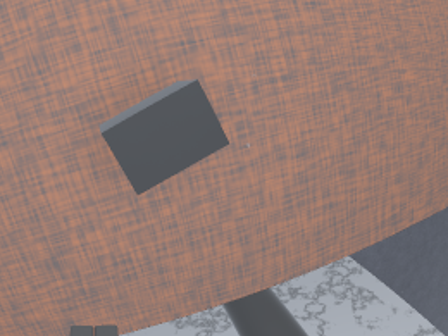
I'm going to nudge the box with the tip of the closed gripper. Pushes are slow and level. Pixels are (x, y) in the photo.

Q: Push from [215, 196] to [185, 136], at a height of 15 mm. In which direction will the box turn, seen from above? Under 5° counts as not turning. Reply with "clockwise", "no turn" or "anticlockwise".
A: anticlockwise

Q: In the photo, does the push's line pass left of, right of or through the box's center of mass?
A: Right of it
